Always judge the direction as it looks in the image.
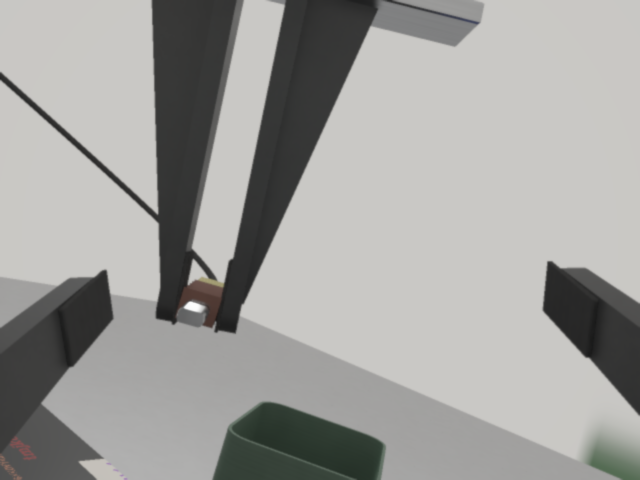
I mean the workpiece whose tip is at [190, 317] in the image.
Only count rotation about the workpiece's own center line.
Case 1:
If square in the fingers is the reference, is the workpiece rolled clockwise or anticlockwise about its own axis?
clockwise
